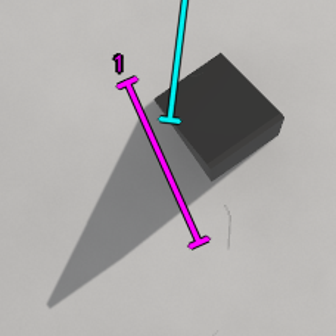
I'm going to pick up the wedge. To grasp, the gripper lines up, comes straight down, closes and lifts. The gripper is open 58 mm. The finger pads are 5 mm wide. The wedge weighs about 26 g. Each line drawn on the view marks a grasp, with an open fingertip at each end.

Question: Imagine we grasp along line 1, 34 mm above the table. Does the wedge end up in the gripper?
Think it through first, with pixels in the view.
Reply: Open fingertips: [127, 82] and [199, 242]
Way in: clear.
Between the pads: nothing. They close 8 mm to the side of it.
Answer: No
